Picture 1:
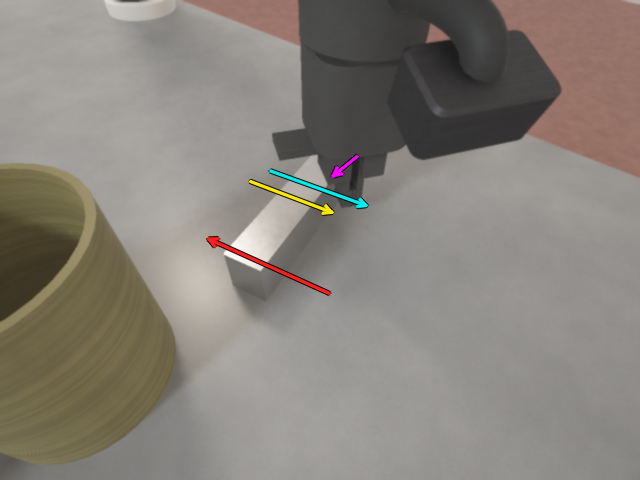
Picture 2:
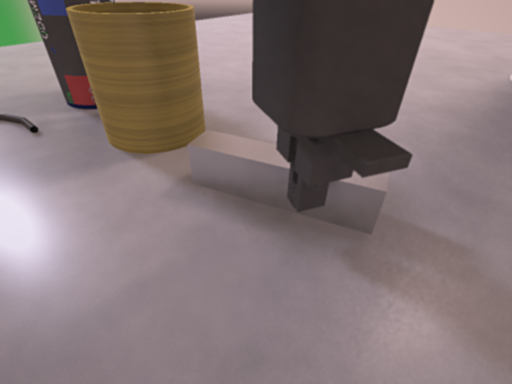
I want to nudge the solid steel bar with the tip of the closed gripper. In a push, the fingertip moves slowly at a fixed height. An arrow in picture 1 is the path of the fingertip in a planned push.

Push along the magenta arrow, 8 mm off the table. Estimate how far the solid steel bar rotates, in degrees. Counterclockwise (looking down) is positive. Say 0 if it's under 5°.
0
